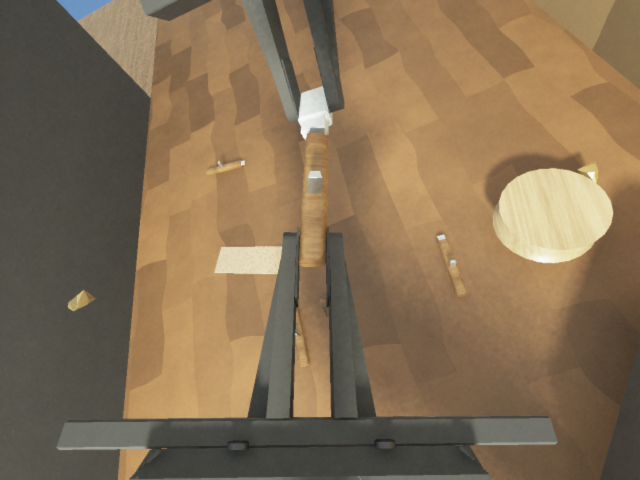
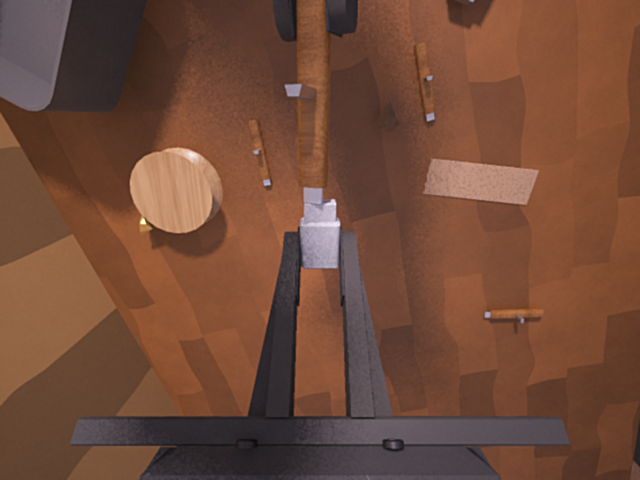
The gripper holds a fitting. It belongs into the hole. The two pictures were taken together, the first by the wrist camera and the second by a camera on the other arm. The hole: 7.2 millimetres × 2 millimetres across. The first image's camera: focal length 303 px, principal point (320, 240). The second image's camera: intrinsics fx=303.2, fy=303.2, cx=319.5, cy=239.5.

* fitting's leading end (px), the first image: (317, 129)
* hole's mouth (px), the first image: (314, 134)
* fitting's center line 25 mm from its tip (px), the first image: (315, 179)
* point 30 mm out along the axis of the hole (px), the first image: (310, 192)
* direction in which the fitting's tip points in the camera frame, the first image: [0.03, -0.92, 0.39]
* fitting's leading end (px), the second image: (312, 202)
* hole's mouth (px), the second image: (320, 201)
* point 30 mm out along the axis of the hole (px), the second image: (320, 103)
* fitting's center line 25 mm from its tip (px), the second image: (313, 121)
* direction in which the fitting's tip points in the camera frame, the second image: [-0.01, 0.94, 0.34]
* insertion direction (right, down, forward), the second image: [0.00, 0.92, 0.40]
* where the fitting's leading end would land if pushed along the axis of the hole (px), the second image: (313, 203)
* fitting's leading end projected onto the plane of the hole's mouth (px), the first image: (317, 128)
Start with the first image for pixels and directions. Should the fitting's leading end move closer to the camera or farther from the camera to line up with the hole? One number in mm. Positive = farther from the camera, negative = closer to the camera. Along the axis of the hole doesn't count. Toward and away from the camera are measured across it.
3.1
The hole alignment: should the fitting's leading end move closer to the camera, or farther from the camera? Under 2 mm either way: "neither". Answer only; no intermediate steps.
farther
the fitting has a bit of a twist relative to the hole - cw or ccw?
cw
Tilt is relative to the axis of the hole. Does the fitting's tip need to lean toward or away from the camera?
It needs to lean away from the camera.
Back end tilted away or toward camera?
away
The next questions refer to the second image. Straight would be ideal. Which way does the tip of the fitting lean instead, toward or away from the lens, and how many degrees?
Toward the lens, 4°
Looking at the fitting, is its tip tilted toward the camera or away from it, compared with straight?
toward
